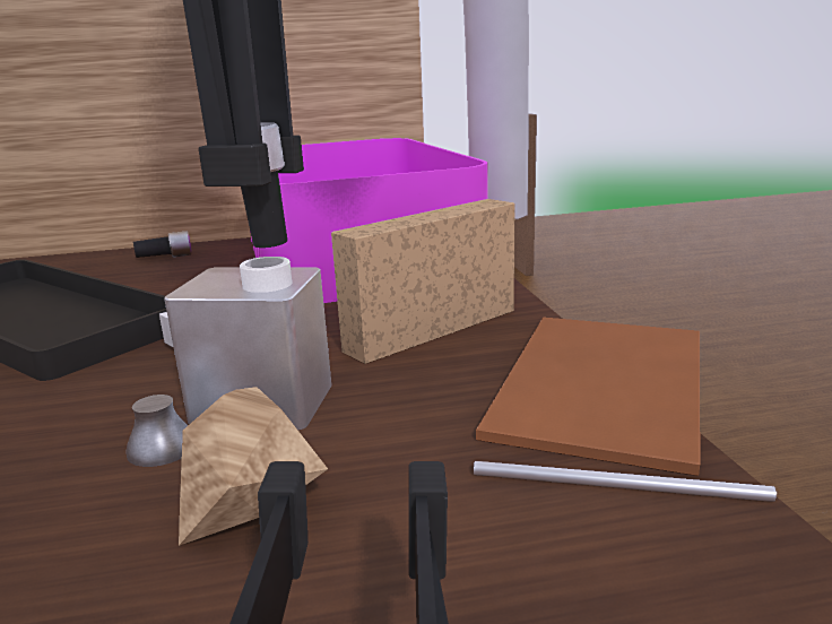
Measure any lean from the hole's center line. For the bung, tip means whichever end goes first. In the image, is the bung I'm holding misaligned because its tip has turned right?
Yes

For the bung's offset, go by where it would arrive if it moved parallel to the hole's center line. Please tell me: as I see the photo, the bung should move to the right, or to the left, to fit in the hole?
To the left

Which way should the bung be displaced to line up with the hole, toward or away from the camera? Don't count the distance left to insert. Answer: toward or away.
away

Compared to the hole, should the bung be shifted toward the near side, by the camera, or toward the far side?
Toward the far side, 10.0 mm.
